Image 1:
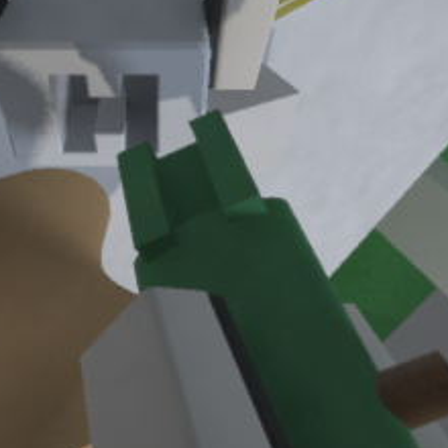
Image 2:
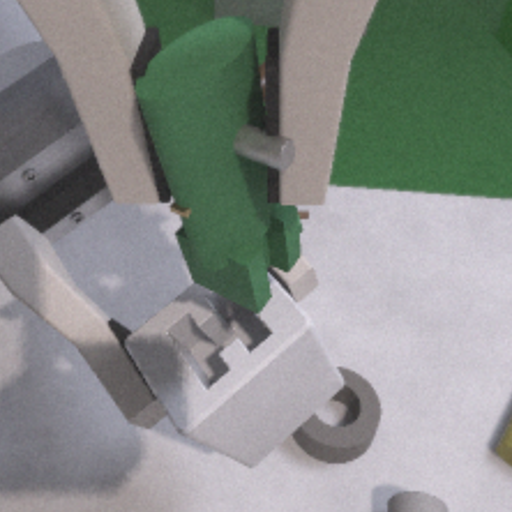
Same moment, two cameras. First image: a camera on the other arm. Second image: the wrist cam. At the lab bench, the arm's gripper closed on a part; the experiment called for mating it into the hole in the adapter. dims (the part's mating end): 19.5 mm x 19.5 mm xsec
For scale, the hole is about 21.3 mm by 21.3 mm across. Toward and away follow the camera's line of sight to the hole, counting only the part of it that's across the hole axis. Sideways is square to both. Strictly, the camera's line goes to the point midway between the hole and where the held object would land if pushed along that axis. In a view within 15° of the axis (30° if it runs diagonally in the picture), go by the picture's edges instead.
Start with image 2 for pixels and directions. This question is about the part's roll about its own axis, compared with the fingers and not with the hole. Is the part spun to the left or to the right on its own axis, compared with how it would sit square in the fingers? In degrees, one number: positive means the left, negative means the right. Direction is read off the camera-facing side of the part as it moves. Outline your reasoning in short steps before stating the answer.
Across its tip, its midline runs from (218, 256) to (279, 285)
Square in the fingers, that would run from (211, 272) to (285, 268)
So it's rolled about 31° to the left
So: 31
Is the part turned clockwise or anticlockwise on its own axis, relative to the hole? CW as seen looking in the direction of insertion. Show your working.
Across its tip, its midline runs from (218, 256) to (279, 285)
Matched to the hole, that would run from (228, 248) to (269, 294)
So it's rolled about 22° anticlockwise
So: anticlockwise
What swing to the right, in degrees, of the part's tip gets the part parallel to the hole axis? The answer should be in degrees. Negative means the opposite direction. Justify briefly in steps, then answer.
Tip at (248, 270)
50 mm back along its center line: (209, 104)
If it were straight, that would be at (159, 137)
The difference has a component of 60.6 px to the right
At about 5.72 px/mm, that's 60.6 / 5.72 = 10.6 mm
Its back end leans asin(10.6 / 50) = 12° that way, so its tip points to the left
So: 12
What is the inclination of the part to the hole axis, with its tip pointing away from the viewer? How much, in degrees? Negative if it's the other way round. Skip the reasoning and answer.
-1
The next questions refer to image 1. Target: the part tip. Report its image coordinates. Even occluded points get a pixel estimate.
(185, 162)
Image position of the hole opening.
(106, 117)
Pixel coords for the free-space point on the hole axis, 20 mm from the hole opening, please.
(95, 193)
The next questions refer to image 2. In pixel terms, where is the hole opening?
(217, 331)
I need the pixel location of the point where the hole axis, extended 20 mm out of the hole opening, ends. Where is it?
(186, 300)
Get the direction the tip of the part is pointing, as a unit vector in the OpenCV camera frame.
[0.08, 0.65, 0.76]
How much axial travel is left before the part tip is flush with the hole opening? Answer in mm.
12.8 mm
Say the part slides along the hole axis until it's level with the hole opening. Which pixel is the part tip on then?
(262, 292)
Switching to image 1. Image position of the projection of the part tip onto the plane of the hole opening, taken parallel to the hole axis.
(182, 116)
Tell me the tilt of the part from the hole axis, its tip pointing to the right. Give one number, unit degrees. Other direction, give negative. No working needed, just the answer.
-12
